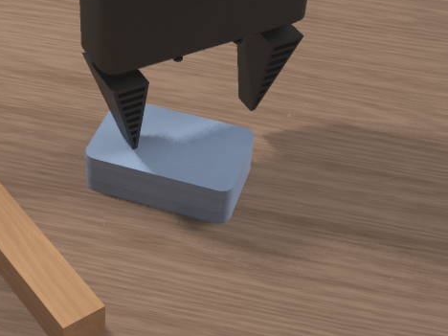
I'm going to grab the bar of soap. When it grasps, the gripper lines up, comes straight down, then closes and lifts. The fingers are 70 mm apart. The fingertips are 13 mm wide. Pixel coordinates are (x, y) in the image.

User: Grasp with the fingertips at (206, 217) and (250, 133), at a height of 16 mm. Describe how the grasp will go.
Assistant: It's held firmly, and lifts cleanly.
